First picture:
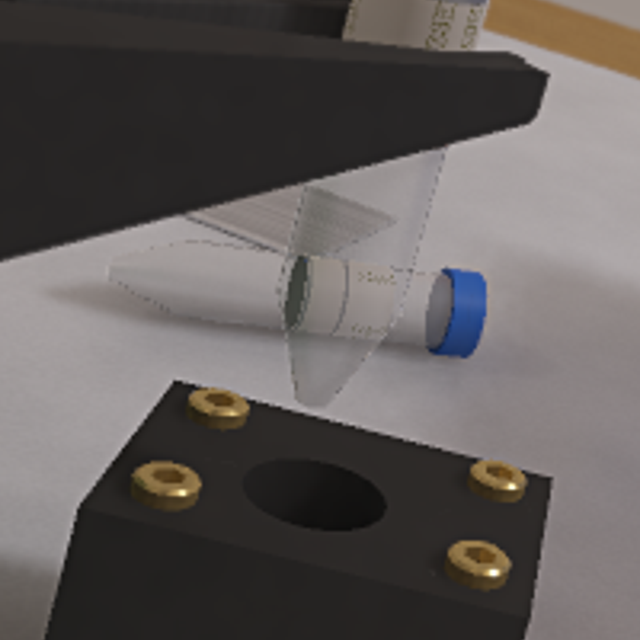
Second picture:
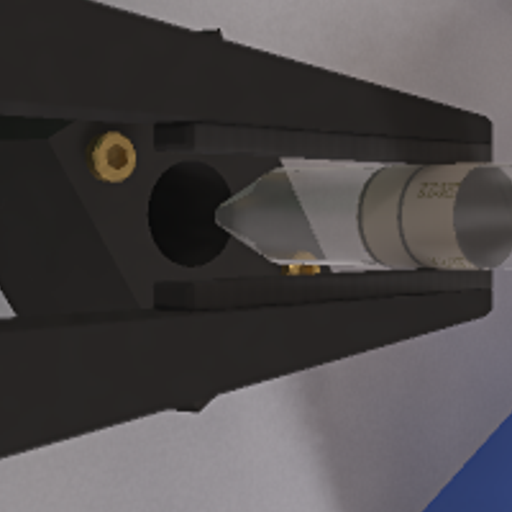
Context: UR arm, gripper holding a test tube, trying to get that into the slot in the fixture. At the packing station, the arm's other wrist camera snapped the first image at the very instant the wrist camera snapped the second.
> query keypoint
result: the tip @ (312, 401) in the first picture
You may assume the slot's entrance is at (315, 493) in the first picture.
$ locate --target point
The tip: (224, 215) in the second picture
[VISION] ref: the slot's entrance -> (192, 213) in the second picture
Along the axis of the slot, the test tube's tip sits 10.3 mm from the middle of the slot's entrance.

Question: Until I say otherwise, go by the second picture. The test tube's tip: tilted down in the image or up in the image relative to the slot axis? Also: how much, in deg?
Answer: 0 deg

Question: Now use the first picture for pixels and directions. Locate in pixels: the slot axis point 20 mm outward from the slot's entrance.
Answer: (372, 292)

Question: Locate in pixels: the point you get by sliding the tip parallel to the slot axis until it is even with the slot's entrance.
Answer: (282, 506)

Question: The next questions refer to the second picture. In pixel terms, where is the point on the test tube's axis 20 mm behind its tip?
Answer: (352, 216)

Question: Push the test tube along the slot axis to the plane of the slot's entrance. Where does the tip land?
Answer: (162, 215)

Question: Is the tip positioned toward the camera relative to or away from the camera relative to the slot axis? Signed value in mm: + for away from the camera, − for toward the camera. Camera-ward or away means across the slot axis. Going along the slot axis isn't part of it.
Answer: -4.4

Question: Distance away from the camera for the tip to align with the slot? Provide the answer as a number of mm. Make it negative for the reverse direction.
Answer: +4.4

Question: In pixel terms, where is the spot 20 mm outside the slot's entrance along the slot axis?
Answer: (313, 213)

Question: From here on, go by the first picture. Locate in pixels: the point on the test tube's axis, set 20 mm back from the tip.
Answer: (369, 190)

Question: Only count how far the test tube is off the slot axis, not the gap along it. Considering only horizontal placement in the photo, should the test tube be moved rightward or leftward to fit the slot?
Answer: It should be moved rightward.

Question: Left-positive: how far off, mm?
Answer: 2.5 mm
